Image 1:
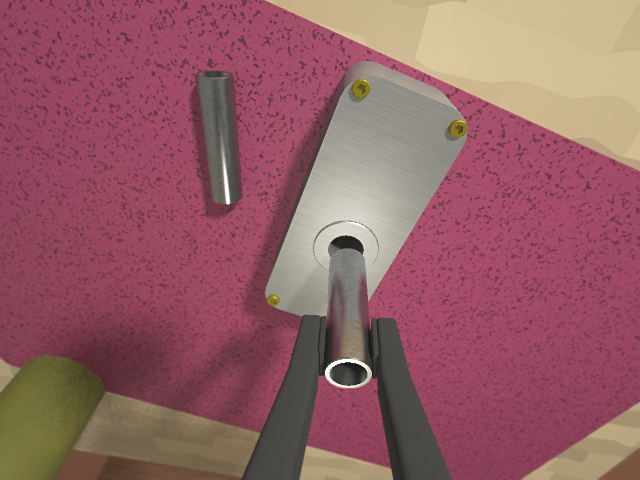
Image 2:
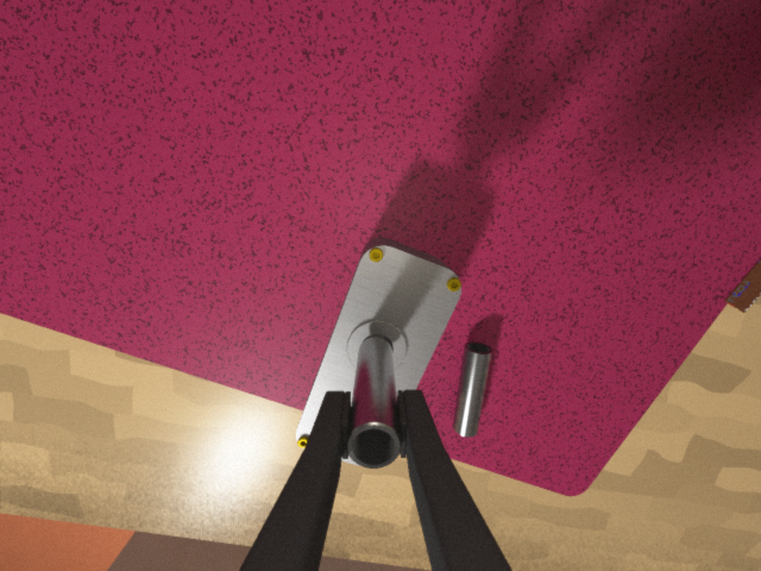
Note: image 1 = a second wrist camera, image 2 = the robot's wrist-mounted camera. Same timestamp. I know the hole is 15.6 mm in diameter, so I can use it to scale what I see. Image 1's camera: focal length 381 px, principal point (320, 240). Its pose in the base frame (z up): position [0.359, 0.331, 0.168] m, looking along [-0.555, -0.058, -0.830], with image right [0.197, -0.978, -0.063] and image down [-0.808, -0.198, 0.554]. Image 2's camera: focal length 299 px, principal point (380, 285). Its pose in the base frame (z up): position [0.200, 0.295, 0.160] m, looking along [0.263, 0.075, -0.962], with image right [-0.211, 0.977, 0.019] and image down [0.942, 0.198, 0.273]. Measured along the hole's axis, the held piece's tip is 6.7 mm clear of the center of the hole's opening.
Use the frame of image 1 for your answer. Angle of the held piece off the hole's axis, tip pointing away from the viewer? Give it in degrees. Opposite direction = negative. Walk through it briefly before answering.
Tip at (347, 262)
50 mm back along its center line: (348, 361)
If it were straight, that would be at (346, 358)
The difference has a component of 2.4 px away from the viewer
At about 2.08 px/mm, that's 2.4 / 2.08 = 1.2 mm
Its rear end leans asin(1.2 / 50) = 1° that way, so its tip points toward the viewer
=> -1
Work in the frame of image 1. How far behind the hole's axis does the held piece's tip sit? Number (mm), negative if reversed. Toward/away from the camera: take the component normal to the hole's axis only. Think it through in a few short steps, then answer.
Image 1: tip at (347, 262), hole at (345, 250)
Image 2: tip at (375, 352), hole at (376, 349)
Let g be the gap along the axis, d the offset away from image 1's camera, and s the offset to the right in image 1
s ≈ 0.7 mm
In image 1 it looks 5.4 mm out along the axis: 0.58 g + 0.82 d = 5.4
In image 2 it looks 1.5 mm out along the axis: 0.47 g - 0.88 d + 0.01 s = 1.5
Solving: g = 6.7 mm, d = 1.9 mm
=> +1.9
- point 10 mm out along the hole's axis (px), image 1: (345, 264)
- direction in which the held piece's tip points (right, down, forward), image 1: [0.05, -0.57, 0.82]
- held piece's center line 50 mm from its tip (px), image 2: (374, 434)
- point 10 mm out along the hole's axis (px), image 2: (377, 360)
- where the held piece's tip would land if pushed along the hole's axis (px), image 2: (375, 345)
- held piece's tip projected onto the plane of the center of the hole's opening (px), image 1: (347, 253)
